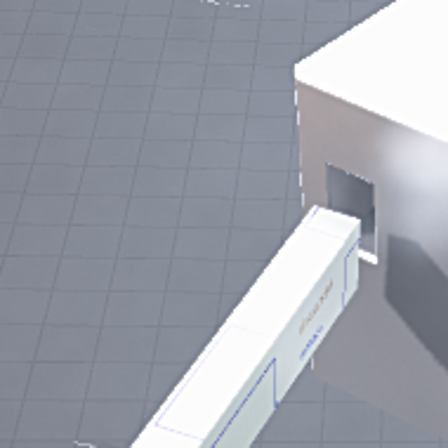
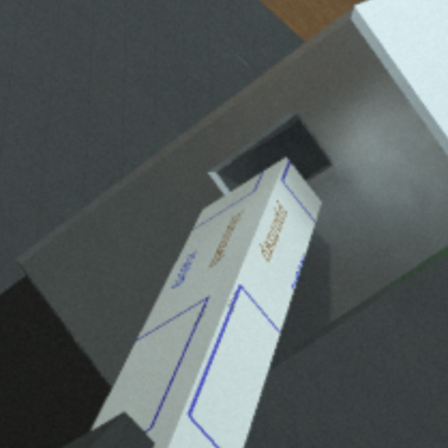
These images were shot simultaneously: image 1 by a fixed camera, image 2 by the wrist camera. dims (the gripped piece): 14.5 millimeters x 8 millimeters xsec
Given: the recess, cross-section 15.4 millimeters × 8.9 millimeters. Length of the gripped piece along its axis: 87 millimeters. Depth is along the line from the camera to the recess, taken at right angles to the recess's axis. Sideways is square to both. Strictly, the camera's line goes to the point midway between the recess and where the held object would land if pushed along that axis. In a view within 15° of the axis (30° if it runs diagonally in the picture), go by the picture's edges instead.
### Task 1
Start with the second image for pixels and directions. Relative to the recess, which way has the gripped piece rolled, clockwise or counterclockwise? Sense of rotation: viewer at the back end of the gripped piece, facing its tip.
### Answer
clockwise
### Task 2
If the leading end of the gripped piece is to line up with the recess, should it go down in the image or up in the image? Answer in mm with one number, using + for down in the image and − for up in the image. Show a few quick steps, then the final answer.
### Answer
Tip at (262, 205), recess at (272, 170)
Gap along the axis ≈ 8.3 mm
Pushed straight in, it lands at (281, 190)
Its miss has a component of 20.4 px down in the image
Scale that way ≈ 6.79 px/mm
Offset = 20.4 / 6.79 = 3.0 mm
Final answer: -3.0
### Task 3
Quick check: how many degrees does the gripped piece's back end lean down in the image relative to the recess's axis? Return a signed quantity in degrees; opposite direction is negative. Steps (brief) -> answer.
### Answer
Tip at (262, 205)
50 mm back along its center line: (169, 430)
If it were straight, that would be at (92, 334)
The difference has a component of 96.8 px down in the image
At about 9.41 px/mm, that's 96.8 / 9.41 = 10.3 mm
Its back end leans asin(10.3 / 50) = 12° that way, so its tip points up in the image
Final answer: +12
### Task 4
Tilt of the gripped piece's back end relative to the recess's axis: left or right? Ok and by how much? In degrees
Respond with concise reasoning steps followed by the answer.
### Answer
Tip at (262, 205)
50 mm back along its center line: (169, 430)
If it were straight, that would be at (92, 334)
The difference has a component of 64.4 px right
At about 9.38 px/mm, that's 64.4 / 9.38 = 6.9 mm
Its back end leans asin(6.9 / 50) = 8° that way, so its tip points left
Final answer: 8 degrees right
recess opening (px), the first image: (351, 213)
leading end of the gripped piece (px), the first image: (336, 246)
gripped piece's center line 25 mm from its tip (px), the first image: (272, 335)
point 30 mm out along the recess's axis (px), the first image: (236, 301)
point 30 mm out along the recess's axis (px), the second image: (190, 227)
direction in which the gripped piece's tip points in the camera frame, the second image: [0.04, -0.41, 0.91]
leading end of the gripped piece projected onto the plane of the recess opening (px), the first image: (366, 223)
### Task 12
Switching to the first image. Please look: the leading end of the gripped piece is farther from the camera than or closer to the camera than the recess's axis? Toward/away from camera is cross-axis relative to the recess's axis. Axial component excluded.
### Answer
closer
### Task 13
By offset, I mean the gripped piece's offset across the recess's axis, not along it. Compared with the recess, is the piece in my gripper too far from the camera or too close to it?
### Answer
It's too close to the camera.
